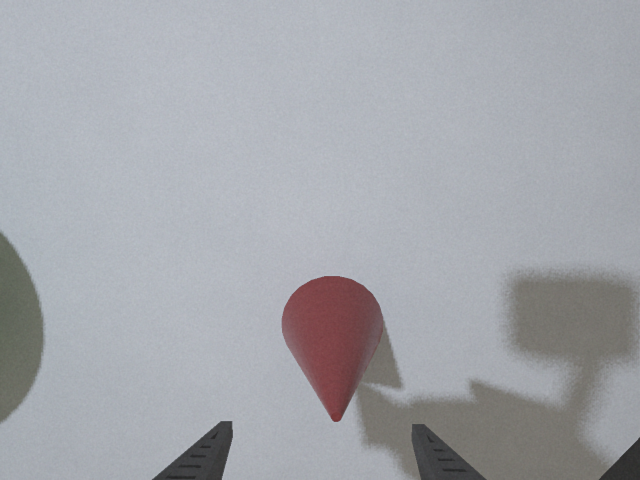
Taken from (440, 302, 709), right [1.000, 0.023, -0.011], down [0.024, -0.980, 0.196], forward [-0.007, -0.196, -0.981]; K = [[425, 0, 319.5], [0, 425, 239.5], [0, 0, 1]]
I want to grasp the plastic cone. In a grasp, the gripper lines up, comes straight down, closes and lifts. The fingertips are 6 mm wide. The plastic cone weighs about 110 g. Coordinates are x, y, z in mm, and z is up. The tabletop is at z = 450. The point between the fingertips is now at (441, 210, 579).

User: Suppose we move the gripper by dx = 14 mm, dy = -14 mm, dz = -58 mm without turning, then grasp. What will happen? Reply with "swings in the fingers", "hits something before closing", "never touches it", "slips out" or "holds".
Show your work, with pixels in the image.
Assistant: Open fingertips: (288, 378) and (415, 380)
Their height above the table: 71 mm
Way in: clear.
The fingers overlap it by 28 mm from their tips.
Width at the pads: 21 mm
Once gripped, the pads press on it about 15° from head-on.
Weight: about 110 g
Center of mass: (333, 342), 2 mm horizontally from the middle of where it's gripped
The pads can hold that.
Answer: holds

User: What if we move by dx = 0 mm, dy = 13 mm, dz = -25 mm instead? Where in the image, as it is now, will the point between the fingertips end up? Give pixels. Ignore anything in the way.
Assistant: (323, 359)

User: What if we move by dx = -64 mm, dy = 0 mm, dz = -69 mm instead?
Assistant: (196, 339)

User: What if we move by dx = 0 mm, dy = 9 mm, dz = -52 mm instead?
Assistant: (323, 340)

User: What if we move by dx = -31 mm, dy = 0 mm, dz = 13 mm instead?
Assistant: (221, 453)

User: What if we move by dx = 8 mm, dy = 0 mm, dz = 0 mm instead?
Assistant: (344, 431)

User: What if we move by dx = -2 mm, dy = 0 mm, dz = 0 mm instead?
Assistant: (316, 430)

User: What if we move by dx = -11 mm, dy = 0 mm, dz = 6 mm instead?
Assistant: (289, 440)
